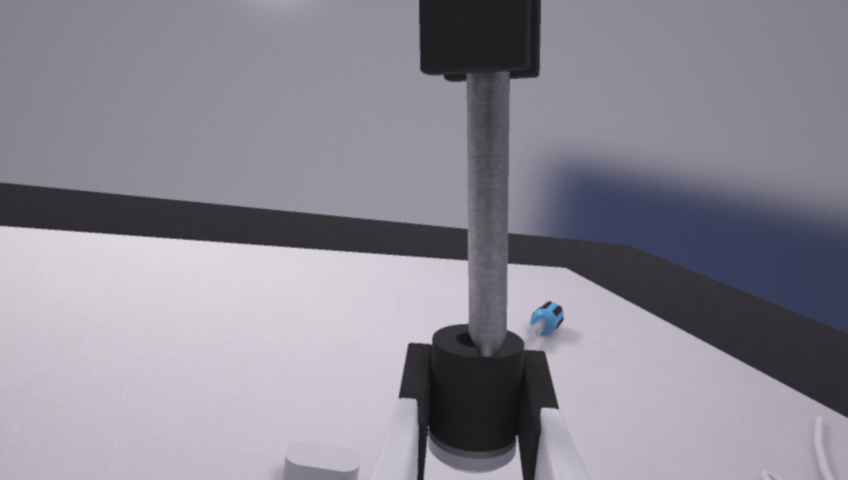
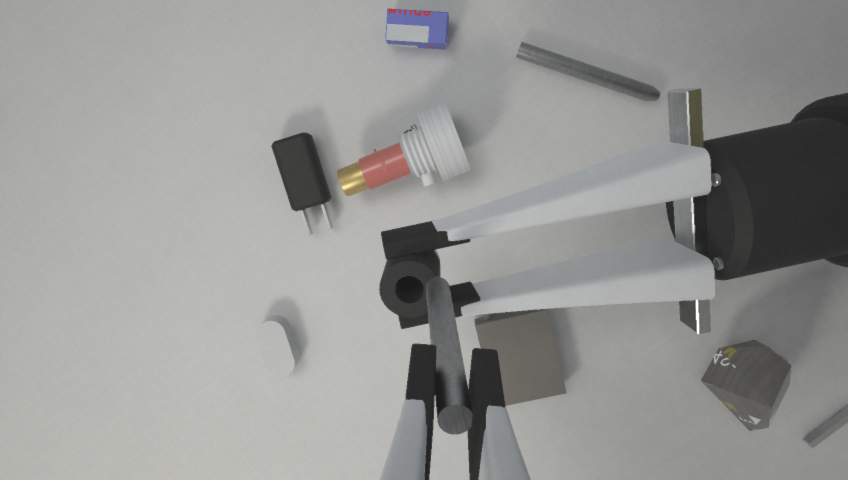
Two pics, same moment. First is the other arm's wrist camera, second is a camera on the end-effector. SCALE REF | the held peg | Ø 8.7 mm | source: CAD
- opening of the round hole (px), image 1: (478, 339)
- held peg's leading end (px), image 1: (487, 351)
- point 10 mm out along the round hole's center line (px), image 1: (480, 301)
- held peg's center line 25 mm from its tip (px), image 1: (487, 247)
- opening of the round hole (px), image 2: (409, 289)
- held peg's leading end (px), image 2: (436, 282)
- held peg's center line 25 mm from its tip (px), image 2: (441, 313)
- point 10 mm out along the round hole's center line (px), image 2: (407, 300)
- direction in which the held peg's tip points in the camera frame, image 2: [-0.02, -0.36, 0.93]
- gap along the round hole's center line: 0.001 m
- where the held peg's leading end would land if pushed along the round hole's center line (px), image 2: (436, 280)
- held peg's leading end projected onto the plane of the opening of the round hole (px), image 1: (487, 357)

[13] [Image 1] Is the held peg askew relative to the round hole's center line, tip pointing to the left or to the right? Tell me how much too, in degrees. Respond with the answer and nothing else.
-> right, 3 deg

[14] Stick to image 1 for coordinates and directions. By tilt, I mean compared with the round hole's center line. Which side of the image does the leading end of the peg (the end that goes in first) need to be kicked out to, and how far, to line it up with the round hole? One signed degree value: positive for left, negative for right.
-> 3°

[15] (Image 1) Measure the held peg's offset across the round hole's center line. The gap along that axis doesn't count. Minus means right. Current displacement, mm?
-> -2 mm

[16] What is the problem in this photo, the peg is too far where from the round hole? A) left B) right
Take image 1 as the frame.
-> B

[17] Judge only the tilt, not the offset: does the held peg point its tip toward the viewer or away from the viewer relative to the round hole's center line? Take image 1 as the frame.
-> away

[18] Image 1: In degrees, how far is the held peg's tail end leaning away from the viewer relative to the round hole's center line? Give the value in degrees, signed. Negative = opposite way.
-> -4

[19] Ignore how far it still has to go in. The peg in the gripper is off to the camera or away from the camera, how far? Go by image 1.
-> To the camera, 11 mm.
